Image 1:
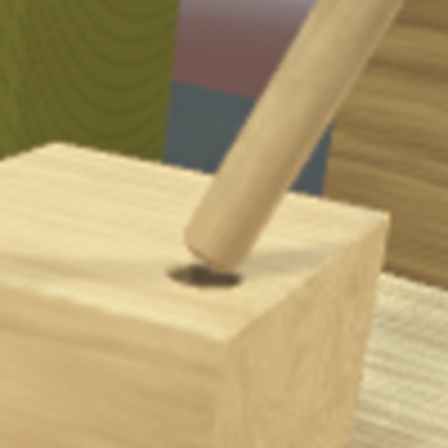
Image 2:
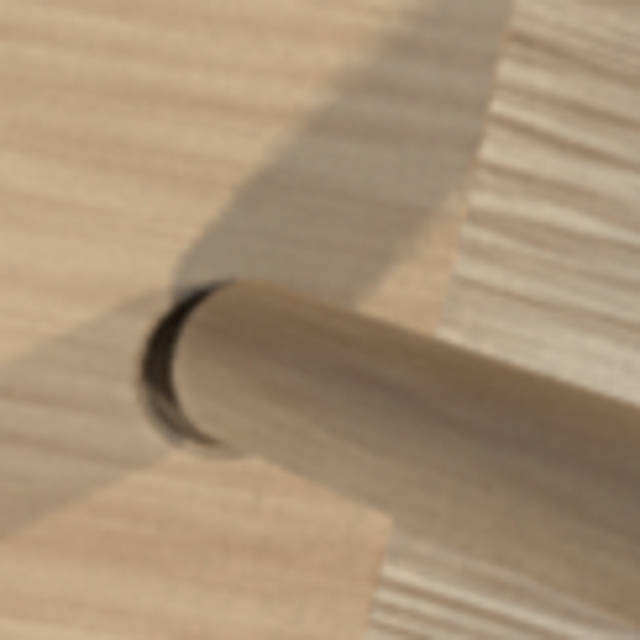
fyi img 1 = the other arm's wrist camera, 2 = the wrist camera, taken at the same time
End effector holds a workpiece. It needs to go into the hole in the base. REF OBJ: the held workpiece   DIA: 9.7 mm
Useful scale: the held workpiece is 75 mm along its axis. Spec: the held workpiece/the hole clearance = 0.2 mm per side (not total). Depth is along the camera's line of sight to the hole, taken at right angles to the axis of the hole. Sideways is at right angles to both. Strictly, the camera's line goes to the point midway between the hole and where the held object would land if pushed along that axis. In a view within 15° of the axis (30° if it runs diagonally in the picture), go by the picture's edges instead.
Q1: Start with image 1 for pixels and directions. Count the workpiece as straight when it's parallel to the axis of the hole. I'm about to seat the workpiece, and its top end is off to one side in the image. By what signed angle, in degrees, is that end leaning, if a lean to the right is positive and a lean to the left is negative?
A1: 23°

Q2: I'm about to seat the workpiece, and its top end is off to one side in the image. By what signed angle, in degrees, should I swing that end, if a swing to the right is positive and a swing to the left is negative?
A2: -23°

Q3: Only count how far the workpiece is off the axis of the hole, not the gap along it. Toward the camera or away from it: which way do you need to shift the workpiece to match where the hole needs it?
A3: Toward

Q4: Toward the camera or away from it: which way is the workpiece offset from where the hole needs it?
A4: Away
